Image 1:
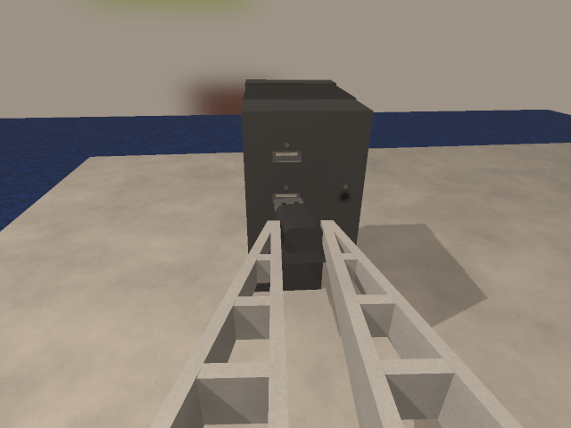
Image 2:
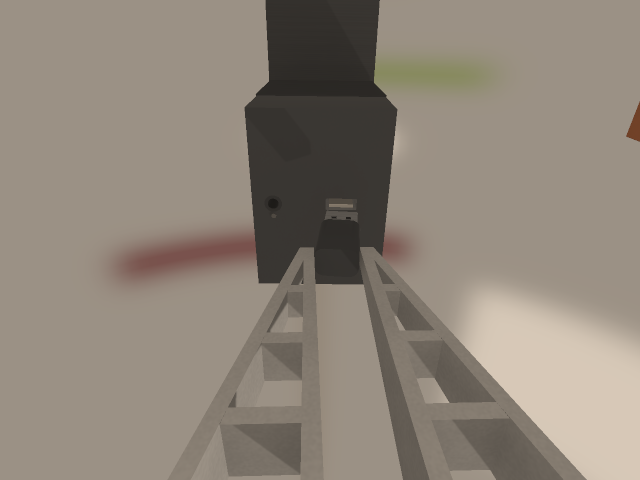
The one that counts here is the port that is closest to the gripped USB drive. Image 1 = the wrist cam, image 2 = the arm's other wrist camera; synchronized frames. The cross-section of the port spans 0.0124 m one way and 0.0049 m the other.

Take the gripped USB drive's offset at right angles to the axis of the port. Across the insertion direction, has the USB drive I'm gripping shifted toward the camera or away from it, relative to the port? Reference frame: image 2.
It has shifted away from the camera.

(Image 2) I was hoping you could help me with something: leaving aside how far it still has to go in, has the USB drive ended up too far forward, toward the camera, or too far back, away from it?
back

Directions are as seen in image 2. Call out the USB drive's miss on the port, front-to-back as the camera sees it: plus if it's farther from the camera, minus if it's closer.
+1.5 mm

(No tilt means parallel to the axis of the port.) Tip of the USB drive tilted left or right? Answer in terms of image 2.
Right

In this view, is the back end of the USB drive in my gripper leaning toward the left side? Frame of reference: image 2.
Yes

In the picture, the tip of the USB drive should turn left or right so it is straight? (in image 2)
left
